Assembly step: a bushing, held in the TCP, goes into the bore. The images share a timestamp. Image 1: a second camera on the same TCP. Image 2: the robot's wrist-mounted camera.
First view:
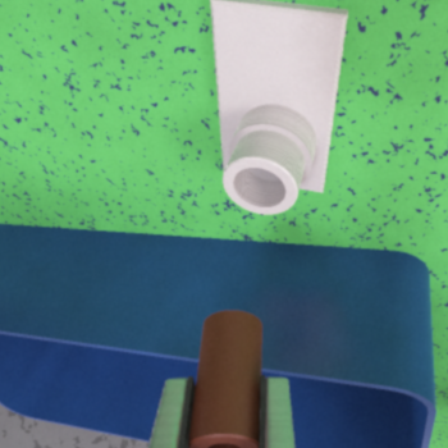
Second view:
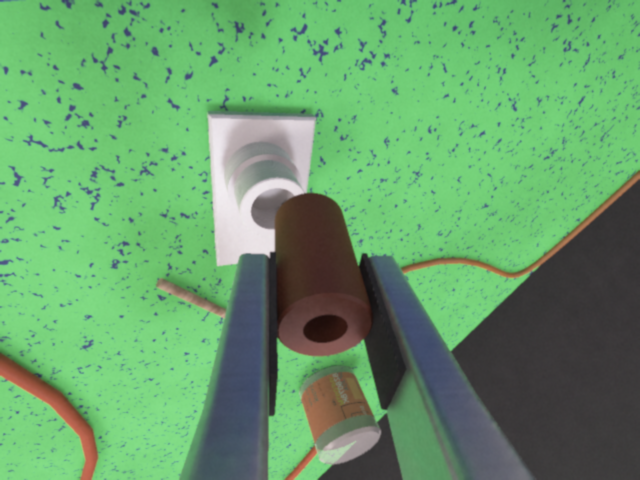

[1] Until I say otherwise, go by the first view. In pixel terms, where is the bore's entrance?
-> (259, 188)
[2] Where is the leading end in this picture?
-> (233, 326)
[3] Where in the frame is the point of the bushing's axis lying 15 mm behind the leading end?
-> (228, 384)
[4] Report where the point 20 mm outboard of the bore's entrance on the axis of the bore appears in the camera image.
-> (240, 241)
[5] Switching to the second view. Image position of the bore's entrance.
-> (275, 209)
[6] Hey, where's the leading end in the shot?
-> (309, 223)
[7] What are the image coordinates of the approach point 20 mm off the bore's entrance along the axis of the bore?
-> (291, 247)
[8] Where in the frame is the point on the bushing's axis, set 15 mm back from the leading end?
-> (316, 269)
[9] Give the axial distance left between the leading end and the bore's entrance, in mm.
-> 34
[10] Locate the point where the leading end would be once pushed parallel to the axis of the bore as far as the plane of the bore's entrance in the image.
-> (273, 158)
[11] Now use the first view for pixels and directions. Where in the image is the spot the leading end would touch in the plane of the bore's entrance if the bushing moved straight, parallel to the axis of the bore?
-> (263, 229)
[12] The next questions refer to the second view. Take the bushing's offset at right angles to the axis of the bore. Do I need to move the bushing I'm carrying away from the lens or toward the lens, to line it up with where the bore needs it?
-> I need to move it away from the lens.
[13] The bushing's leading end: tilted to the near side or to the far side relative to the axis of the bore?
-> far side
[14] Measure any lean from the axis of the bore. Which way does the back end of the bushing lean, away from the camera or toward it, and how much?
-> Toward the camera, 5 degrees.
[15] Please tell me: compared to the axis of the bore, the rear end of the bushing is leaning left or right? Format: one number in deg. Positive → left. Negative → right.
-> 12
